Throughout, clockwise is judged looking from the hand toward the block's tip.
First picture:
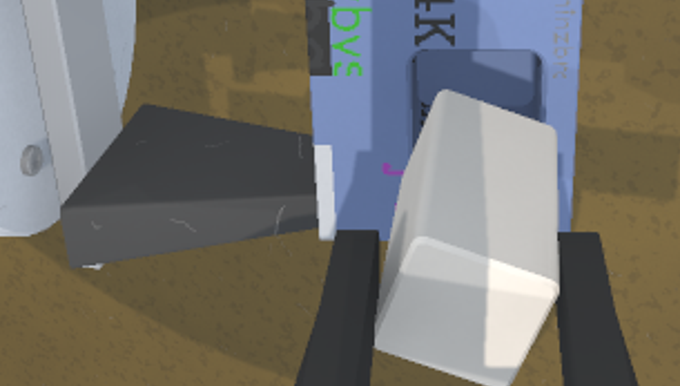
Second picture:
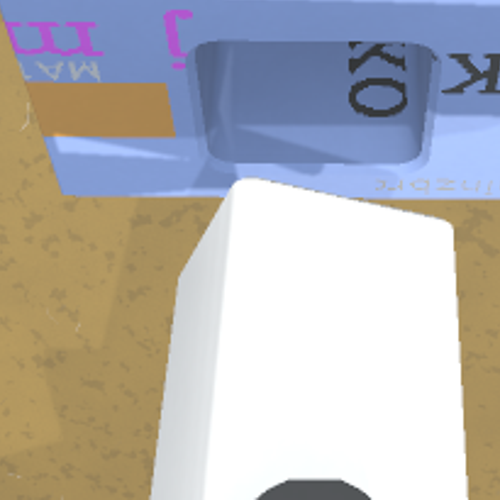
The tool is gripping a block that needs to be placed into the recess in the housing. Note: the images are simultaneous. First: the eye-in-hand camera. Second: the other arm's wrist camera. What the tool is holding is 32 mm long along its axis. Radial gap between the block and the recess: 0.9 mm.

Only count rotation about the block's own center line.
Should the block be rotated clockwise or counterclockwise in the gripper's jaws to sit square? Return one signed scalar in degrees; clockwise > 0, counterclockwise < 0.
-20
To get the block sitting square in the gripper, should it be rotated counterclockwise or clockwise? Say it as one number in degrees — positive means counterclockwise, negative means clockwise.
20
